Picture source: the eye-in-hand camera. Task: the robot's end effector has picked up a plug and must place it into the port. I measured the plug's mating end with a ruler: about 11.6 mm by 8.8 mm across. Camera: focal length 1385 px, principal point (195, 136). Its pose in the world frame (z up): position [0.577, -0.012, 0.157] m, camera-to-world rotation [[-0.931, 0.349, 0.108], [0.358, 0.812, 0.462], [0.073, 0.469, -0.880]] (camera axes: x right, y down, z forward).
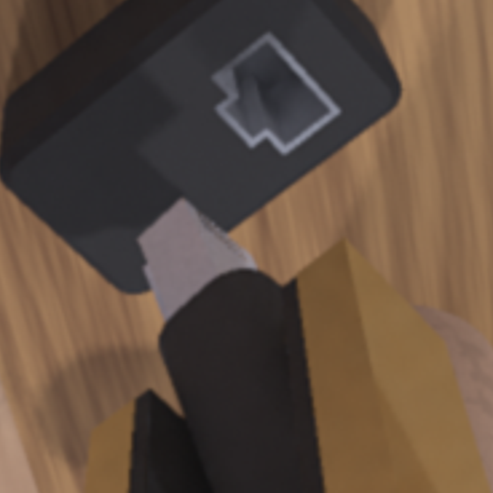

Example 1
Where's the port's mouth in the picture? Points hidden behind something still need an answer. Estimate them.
(276, 94)
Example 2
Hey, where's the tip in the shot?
(194, 245)
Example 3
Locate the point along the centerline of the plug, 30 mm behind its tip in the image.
(279, 429)
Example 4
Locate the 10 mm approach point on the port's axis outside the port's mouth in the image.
(288, 135)
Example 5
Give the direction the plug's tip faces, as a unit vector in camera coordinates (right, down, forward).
[-0.26, -0.49, 0.83]
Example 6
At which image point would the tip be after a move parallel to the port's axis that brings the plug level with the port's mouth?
(186, 186)
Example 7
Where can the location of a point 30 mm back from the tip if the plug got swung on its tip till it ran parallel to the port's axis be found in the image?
(218, 424)
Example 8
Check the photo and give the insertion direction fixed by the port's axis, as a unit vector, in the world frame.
[0.00, 0.00, -1.00]
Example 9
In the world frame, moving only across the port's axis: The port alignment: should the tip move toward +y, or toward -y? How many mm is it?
-y, 7 mm
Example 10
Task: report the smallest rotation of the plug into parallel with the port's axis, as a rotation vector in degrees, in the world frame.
[6, 9, 0]
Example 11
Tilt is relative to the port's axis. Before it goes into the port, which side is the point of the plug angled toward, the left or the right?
It's angled toward the left.
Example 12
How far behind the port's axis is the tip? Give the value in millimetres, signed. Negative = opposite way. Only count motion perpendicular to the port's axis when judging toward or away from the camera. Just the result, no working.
10
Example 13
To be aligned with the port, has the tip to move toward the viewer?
yes
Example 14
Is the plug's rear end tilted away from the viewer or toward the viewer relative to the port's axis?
away
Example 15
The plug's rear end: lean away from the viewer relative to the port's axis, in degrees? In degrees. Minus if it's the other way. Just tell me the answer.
5
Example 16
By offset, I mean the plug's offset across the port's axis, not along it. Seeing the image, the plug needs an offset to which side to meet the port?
The right
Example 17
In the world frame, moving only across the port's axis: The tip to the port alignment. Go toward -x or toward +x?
-x
